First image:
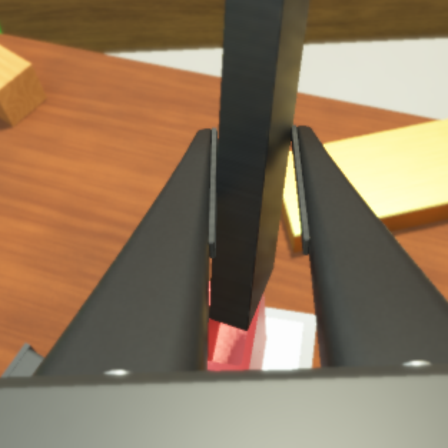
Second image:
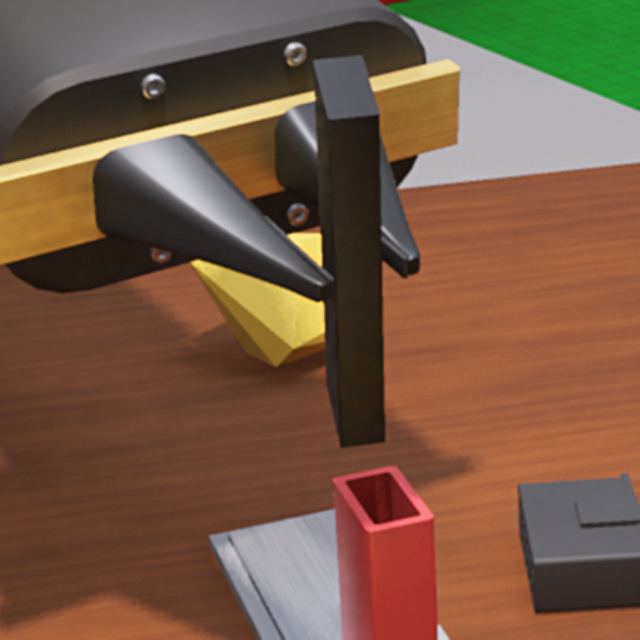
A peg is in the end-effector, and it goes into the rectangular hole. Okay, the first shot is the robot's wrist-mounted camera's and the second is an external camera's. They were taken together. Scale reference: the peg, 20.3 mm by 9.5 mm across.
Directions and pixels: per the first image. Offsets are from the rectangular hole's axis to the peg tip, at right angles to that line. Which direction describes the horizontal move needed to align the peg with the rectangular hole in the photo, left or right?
Left
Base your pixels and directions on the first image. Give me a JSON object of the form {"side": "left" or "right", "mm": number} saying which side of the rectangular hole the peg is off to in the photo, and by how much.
{"side": "right", "mm": 4.7}
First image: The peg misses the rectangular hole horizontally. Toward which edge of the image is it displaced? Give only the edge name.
right
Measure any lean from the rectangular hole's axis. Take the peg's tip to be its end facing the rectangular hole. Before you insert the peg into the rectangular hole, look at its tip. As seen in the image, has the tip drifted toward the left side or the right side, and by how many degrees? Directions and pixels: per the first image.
The left side, 9 degrees
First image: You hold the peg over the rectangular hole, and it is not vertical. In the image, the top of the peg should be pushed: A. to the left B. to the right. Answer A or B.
A
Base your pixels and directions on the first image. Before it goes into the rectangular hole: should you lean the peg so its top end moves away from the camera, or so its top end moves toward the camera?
toward
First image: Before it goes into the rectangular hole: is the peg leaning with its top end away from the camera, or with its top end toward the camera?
away
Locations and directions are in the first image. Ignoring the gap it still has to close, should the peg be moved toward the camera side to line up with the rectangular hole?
No
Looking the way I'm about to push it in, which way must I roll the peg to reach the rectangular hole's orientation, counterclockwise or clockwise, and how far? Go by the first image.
Counterclockwise, 9°.
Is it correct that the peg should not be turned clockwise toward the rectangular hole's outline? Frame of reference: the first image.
Yes
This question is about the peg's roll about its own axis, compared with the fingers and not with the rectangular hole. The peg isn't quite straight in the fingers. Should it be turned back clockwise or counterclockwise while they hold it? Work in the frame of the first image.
It should be turned back counterclockwise, 20 degrees.
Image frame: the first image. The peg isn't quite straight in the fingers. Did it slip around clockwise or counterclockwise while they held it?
It slipped around clockwise, 20 degrees.
